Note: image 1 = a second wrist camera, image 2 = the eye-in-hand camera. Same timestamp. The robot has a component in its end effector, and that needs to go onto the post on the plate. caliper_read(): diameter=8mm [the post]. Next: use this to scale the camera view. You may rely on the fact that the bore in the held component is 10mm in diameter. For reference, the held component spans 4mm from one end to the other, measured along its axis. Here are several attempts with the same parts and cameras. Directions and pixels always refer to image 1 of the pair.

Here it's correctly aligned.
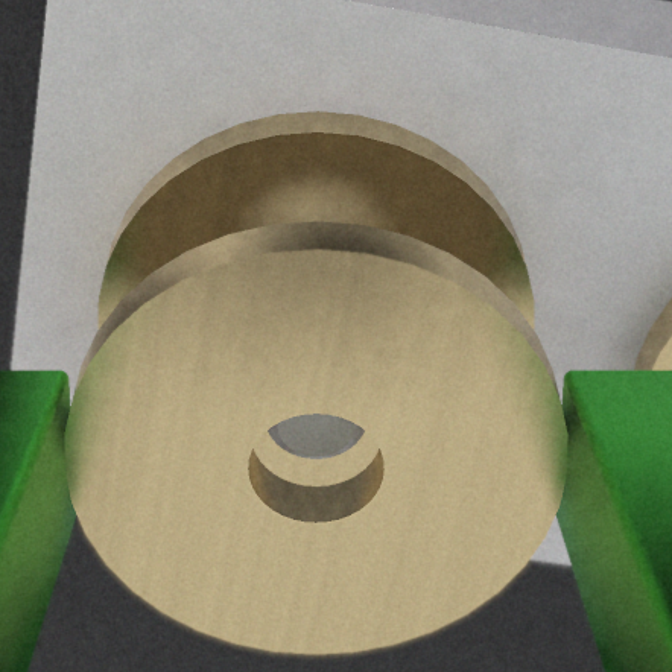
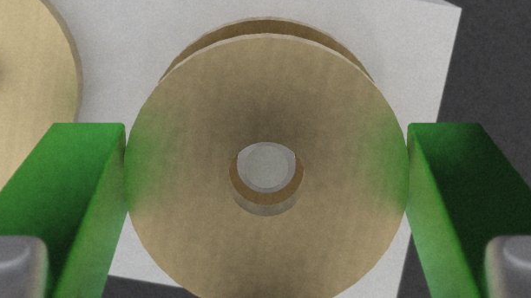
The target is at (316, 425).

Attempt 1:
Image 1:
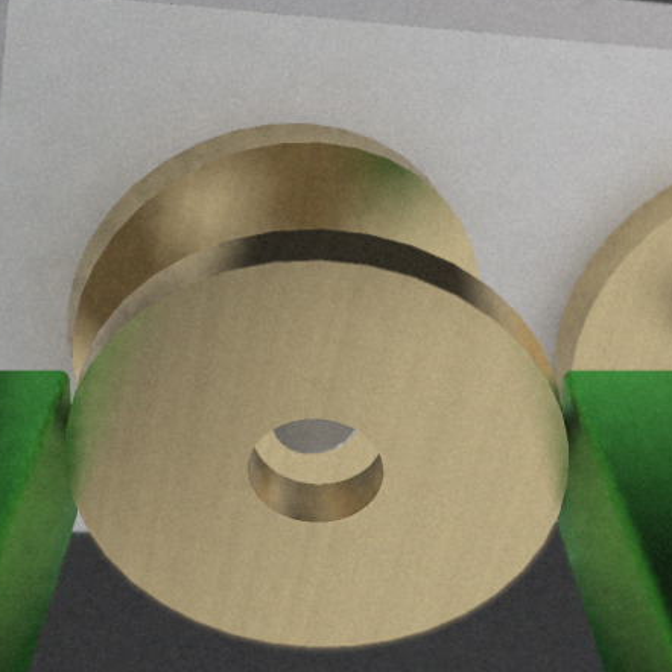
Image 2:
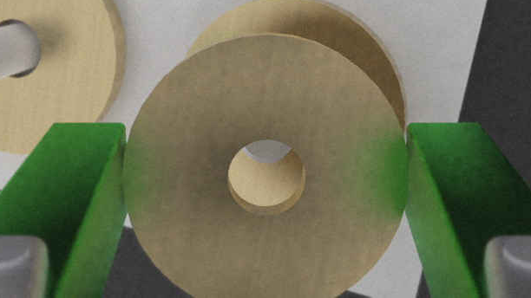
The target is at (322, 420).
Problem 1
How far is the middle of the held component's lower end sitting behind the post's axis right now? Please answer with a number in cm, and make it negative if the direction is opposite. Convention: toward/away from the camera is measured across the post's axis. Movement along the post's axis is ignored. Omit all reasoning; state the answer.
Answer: -0.3
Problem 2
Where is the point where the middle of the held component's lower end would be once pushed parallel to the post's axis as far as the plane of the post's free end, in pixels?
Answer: (299, 394)
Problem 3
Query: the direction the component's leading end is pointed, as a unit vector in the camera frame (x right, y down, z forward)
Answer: [0.03, -0.55, 0.84]

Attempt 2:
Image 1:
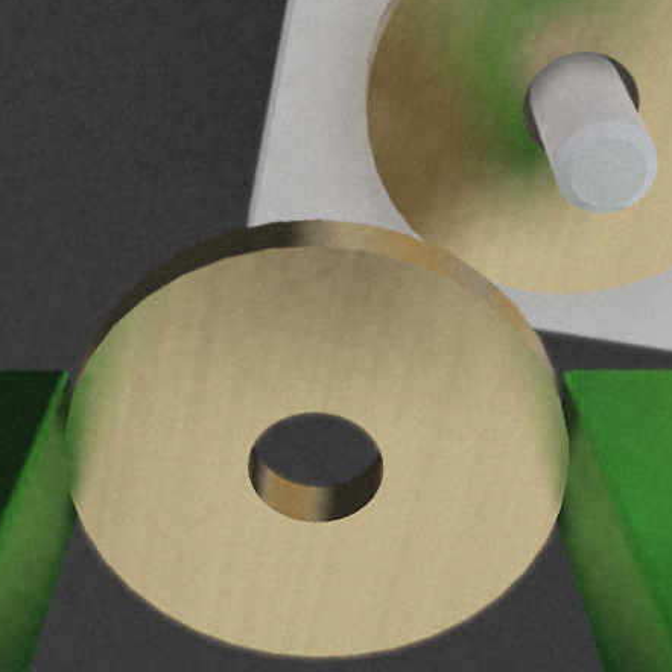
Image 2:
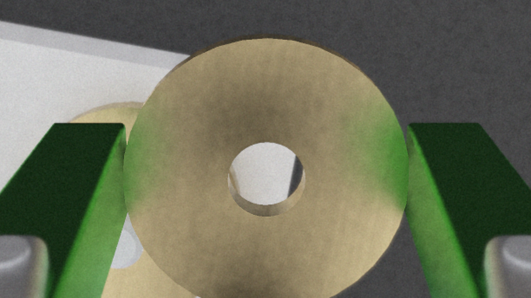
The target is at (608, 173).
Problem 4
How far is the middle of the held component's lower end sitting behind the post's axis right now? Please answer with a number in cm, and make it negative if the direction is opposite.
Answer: +1.1
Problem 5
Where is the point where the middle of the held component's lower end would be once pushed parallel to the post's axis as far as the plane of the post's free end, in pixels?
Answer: (317, 350)
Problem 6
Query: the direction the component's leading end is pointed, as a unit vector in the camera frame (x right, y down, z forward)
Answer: [0.03, -0.48, 0.88]

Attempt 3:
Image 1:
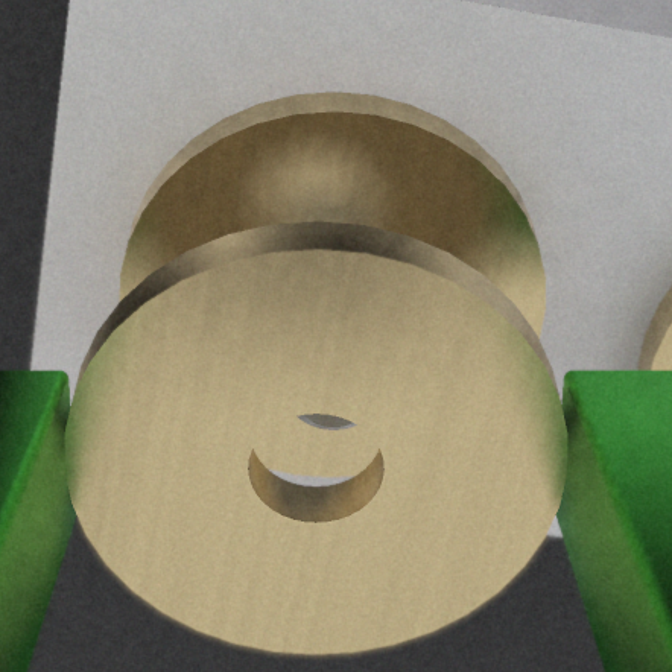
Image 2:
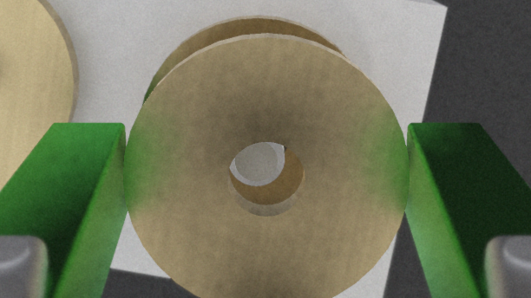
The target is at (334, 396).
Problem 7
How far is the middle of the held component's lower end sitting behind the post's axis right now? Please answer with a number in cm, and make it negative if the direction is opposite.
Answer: 0.0
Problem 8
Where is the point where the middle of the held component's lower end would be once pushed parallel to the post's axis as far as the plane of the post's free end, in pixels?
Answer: (316, 398)
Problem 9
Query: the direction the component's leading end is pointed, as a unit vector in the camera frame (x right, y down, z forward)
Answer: [0.00, -0.50, 0.87]

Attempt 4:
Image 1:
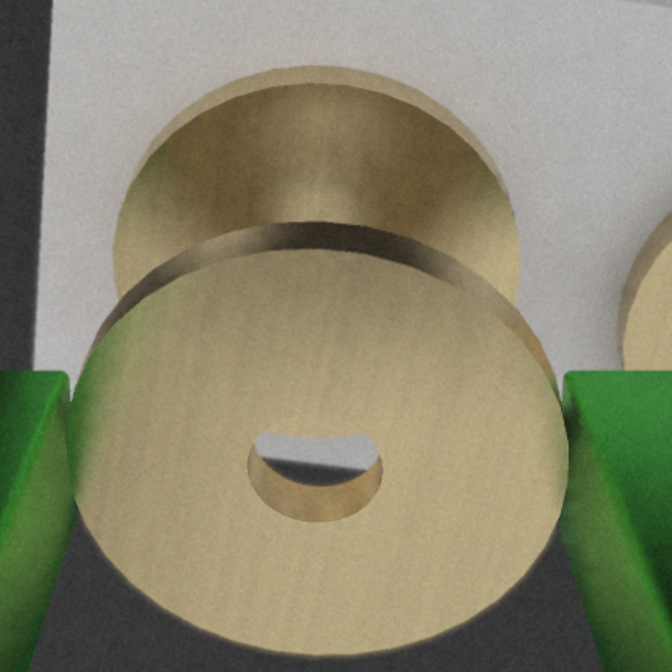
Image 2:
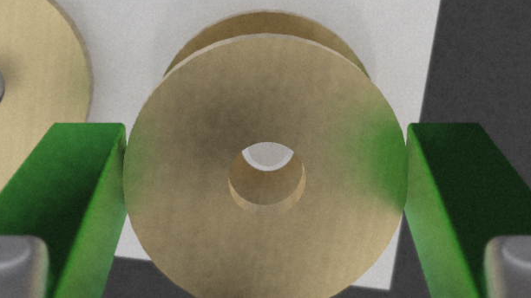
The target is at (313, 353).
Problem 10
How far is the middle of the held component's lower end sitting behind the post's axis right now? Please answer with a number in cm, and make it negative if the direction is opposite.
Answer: 0.0
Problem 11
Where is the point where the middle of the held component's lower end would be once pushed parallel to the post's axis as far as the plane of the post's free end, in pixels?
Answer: (320, 353)
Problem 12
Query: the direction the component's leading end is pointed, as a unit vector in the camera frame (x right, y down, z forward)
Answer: [0.06, -0.49, 0.87]
